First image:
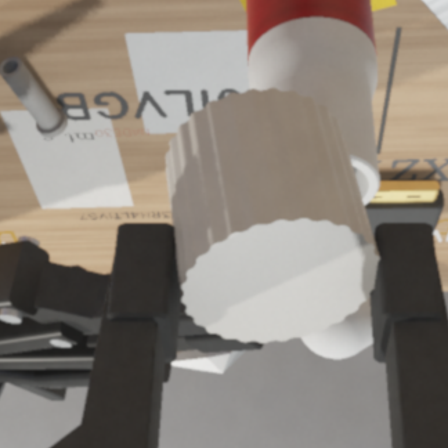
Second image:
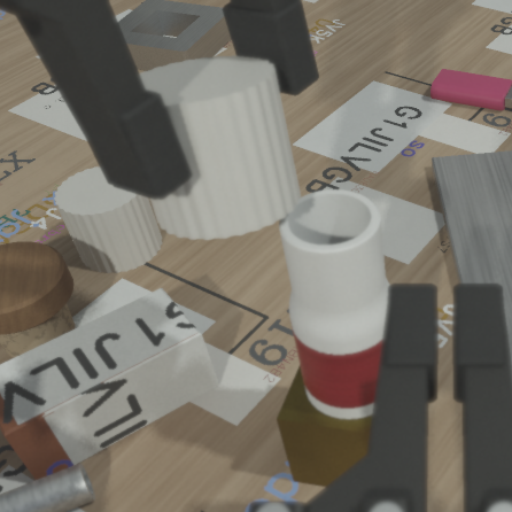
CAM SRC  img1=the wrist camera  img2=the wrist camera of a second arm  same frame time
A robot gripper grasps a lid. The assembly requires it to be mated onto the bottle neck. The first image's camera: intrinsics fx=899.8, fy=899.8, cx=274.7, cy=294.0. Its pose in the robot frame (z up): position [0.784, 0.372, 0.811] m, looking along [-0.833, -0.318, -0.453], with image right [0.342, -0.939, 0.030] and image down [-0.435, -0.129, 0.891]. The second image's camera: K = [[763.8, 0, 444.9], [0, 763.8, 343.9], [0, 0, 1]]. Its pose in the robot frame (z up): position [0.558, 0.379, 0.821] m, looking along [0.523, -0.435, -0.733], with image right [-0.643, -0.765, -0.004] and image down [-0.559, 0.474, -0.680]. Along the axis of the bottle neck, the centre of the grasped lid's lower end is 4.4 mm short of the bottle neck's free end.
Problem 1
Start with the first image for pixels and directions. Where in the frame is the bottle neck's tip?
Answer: [320, 189]
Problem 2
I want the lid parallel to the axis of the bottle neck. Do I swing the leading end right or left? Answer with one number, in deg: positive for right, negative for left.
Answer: 7.7
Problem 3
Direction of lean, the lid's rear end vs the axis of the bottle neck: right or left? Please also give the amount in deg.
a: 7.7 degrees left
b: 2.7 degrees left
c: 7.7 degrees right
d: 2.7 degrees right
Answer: c
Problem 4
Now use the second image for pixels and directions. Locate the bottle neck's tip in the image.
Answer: [329, 218]
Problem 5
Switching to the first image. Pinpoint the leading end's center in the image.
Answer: [255, 158]
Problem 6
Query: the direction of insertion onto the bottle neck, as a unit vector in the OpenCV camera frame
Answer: [-0.03, -0.89, 0.45]
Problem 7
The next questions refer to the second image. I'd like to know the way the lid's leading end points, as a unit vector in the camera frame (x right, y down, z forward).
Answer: [0.08, 0.81, 0.59]
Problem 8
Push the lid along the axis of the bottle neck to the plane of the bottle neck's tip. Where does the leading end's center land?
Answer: [234, 223]
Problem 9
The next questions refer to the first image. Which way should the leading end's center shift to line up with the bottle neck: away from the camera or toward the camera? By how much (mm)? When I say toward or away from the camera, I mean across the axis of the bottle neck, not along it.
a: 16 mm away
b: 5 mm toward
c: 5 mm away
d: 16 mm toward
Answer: a
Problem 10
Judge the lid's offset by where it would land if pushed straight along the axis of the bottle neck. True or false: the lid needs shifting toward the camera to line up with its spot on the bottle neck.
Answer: False
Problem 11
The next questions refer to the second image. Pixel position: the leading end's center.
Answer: [230, 205]
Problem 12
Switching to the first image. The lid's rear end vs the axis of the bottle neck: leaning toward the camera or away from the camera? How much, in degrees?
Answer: 8.9 degrees toward
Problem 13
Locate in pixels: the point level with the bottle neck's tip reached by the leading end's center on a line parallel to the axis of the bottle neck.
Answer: [255, 134]
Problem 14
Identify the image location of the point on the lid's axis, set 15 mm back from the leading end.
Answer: [271, 233]
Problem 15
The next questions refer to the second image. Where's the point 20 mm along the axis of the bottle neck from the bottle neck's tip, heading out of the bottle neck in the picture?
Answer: [317, 130]
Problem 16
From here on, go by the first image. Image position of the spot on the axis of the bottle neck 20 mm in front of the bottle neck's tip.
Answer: [326, 293]
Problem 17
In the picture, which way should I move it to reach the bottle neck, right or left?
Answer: right
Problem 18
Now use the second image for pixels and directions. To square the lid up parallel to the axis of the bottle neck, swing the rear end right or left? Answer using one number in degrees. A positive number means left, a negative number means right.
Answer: -1.2
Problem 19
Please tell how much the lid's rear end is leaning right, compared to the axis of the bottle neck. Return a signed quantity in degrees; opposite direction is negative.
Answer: -1.2
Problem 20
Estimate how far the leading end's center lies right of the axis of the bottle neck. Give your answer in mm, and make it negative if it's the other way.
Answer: -18
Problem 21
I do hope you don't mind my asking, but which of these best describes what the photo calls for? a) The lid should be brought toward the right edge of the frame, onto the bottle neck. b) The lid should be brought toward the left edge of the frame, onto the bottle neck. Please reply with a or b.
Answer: a
